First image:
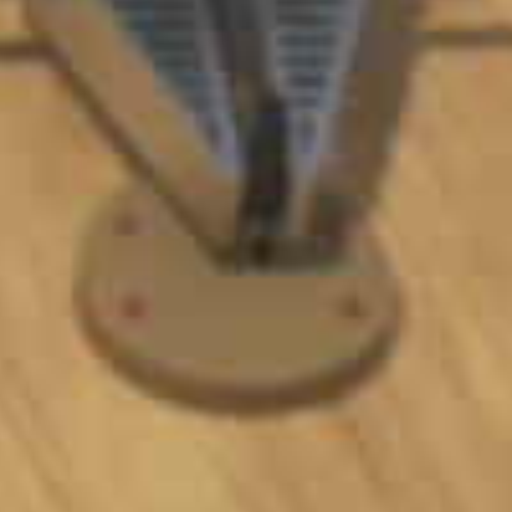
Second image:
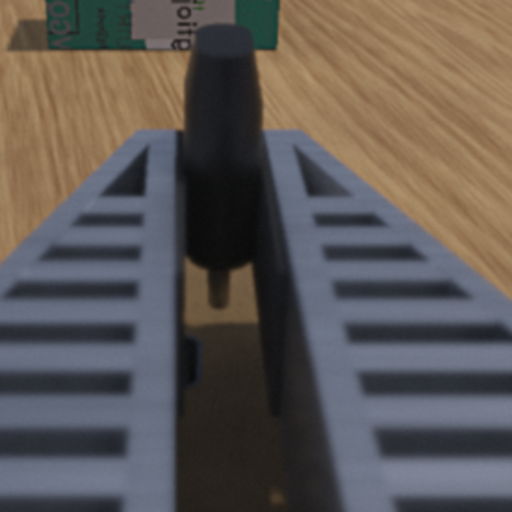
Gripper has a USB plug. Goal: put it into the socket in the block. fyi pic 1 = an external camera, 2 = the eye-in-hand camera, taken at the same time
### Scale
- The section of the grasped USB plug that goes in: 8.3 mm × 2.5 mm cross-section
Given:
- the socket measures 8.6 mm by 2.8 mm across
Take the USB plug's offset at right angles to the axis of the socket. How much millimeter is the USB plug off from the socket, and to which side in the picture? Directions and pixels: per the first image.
3 mm to the left

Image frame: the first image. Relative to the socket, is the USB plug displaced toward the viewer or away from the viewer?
Toward the viewer
